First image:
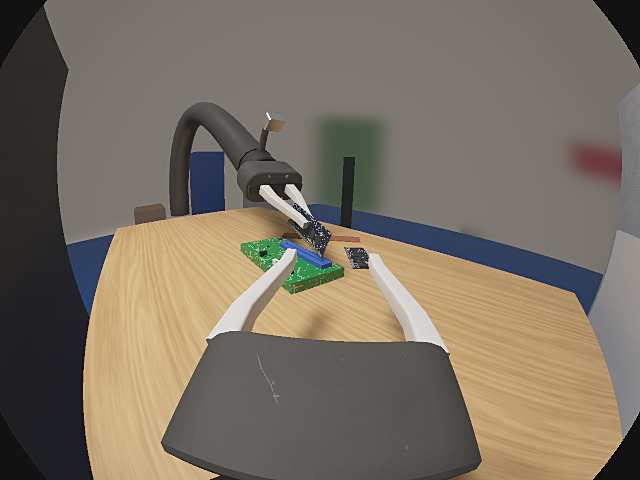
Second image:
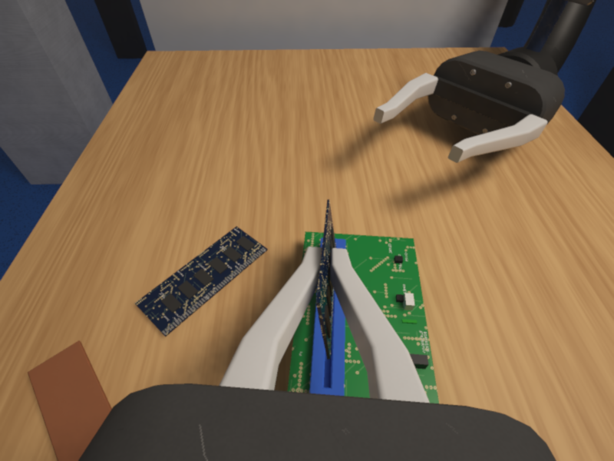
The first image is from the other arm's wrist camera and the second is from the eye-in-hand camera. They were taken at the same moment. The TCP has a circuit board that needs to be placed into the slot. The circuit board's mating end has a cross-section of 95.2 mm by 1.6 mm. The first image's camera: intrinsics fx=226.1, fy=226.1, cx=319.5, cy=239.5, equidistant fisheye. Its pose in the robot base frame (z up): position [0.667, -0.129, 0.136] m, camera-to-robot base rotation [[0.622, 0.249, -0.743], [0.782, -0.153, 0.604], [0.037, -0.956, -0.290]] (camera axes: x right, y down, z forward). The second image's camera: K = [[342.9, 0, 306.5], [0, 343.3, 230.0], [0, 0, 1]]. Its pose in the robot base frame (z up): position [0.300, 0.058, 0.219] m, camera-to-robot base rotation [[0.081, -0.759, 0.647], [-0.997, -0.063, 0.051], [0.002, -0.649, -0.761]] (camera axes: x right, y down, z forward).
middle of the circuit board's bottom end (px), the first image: [302, 238]
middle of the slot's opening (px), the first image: [302, 251]
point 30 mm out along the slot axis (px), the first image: [303, 231]
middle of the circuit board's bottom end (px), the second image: [332, 291]
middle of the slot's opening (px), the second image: [330, 306]
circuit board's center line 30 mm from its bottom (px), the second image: [325, 250]
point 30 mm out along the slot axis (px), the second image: [333, 281]
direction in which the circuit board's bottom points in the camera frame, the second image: [0.16, 0.84, 0.52]
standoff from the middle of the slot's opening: 19.0 mm
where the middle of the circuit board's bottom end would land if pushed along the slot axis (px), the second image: [330, 306]
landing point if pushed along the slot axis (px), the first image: [302, 251]

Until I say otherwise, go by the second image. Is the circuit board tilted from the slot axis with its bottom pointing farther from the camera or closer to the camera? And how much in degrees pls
closer, 17 degrees

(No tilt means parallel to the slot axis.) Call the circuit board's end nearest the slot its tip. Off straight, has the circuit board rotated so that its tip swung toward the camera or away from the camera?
Toward the camera

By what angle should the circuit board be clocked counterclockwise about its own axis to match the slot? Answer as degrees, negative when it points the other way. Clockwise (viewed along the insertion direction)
0

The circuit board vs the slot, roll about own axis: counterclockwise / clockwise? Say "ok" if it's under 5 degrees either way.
ok

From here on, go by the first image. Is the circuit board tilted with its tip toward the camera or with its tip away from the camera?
It's tilted 8° with its tip away from the camera.

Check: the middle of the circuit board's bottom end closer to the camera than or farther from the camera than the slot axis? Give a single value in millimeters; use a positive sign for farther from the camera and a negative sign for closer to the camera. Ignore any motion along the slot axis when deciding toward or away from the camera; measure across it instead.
0.1
